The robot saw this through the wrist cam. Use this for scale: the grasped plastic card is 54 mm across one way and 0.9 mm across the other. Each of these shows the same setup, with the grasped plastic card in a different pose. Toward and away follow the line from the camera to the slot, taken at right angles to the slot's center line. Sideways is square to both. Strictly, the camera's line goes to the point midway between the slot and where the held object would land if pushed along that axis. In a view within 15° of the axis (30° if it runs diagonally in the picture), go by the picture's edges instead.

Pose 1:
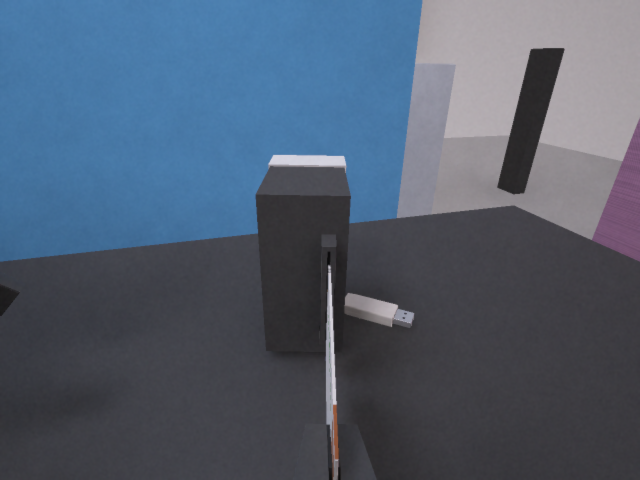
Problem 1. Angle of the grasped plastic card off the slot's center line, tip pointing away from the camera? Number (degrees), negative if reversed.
0

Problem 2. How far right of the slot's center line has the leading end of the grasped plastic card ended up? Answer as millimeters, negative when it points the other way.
0.0

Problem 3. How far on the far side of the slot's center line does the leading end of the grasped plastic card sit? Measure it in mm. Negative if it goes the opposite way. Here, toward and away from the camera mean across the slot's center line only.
0.0

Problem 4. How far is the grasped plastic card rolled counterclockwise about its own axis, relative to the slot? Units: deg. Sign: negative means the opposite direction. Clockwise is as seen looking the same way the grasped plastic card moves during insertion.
0

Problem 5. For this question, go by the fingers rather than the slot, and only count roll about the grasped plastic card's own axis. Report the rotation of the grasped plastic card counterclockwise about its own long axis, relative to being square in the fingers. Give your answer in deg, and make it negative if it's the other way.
0

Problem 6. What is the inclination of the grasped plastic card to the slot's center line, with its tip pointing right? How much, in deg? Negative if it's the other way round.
0
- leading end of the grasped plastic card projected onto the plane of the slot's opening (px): (327, 299)

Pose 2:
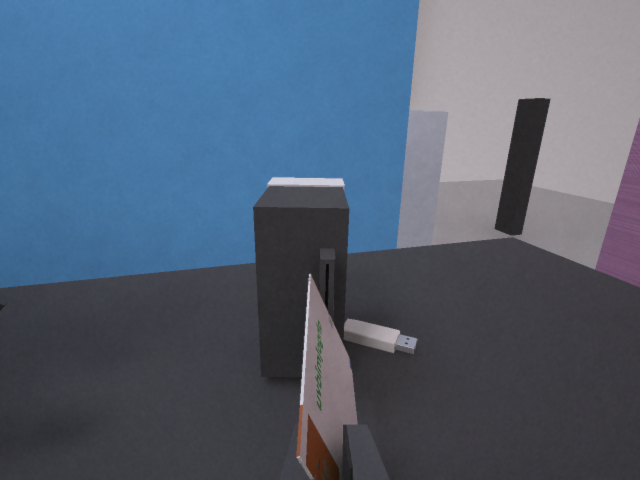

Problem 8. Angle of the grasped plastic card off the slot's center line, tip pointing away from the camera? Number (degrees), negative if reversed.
-4

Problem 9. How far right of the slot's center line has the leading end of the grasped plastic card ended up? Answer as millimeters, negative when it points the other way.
+2.3

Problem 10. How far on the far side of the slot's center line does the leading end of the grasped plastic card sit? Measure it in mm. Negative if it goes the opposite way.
+0.7

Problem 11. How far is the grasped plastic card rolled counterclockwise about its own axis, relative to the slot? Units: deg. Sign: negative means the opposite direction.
+22

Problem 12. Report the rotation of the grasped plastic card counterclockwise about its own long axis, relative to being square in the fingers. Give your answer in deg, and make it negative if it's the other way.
+22

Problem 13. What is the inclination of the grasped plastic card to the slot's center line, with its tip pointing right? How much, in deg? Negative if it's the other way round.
0
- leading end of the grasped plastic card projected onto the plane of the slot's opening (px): (331, 317)

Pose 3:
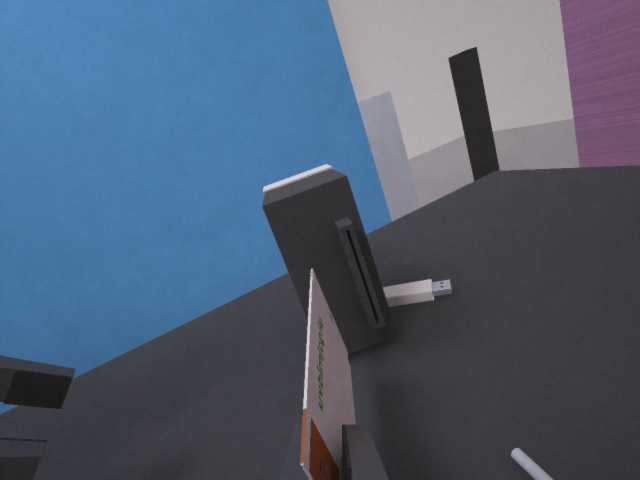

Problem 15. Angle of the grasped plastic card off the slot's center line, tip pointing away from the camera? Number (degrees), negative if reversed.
-7

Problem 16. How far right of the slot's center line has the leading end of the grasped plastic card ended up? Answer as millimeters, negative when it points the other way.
-21.9

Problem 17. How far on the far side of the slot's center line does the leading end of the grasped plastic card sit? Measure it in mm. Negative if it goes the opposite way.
+3.0

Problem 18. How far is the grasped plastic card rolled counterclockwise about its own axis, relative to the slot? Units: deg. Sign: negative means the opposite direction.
+1

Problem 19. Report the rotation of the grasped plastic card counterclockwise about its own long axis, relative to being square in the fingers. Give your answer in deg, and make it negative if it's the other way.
+20

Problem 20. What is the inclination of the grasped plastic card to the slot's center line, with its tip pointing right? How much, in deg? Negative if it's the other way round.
+11
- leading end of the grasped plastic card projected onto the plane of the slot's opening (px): (327, 302)

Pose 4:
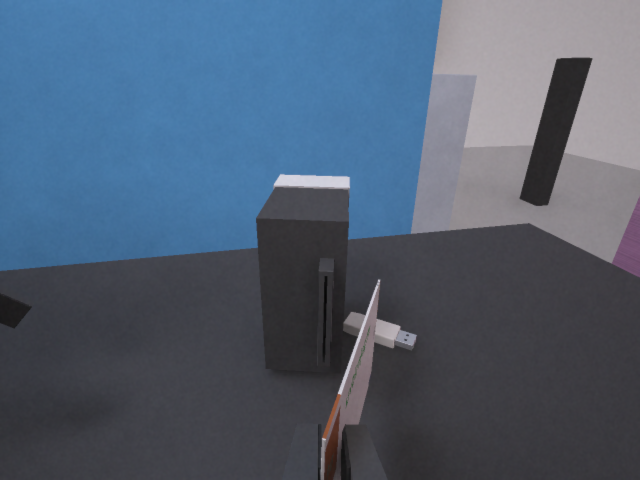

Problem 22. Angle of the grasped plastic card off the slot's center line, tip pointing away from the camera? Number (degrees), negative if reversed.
+6

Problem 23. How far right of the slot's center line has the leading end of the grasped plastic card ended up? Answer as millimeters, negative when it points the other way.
+24.3

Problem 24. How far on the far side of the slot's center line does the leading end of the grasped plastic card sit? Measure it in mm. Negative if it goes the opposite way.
-3.6

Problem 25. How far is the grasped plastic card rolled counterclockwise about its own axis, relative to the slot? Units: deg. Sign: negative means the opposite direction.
0

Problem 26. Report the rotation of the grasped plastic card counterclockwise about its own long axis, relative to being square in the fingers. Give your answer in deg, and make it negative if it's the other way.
-1

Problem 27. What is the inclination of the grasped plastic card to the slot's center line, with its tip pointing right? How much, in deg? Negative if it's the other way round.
+14
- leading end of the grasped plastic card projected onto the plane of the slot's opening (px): (372, 316)

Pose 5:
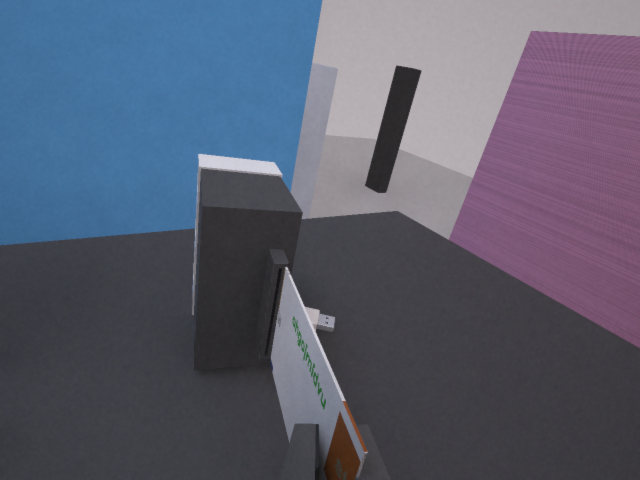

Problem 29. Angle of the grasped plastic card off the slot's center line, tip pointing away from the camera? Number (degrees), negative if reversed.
+3

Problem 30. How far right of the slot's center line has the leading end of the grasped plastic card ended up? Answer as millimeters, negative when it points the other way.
+2.1

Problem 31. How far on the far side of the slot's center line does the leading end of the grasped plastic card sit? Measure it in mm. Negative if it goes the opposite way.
-6.1

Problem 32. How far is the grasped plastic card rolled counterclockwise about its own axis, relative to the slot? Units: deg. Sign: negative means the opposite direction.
0

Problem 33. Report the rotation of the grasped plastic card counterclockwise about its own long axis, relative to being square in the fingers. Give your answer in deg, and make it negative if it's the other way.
-10

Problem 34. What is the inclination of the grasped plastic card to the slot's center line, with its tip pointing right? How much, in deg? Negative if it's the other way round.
-1
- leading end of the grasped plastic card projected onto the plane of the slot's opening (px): (274, 304)

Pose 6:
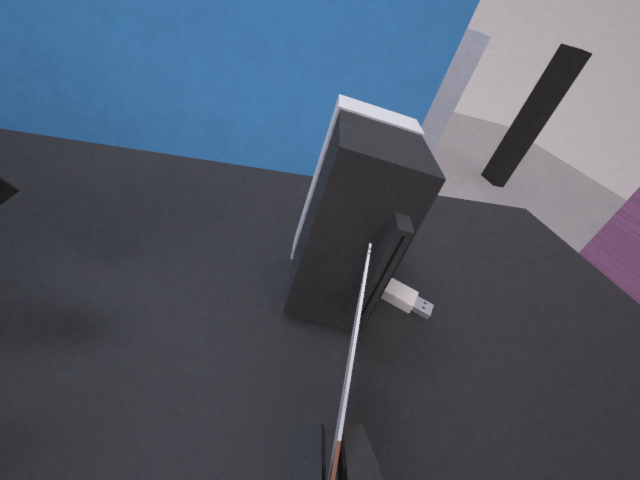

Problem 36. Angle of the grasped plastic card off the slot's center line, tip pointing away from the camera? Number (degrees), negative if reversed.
-6

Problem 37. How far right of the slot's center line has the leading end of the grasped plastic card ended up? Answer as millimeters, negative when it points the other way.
-7.4

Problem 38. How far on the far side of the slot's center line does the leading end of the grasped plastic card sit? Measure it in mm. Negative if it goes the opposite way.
-2.4

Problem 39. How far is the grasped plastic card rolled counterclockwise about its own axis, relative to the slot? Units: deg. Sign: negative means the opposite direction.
+13

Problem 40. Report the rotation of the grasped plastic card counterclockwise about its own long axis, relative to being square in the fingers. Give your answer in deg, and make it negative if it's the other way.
-2

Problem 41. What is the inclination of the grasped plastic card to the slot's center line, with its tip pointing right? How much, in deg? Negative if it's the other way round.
+10
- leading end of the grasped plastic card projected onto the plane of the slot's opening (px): (361, 280)
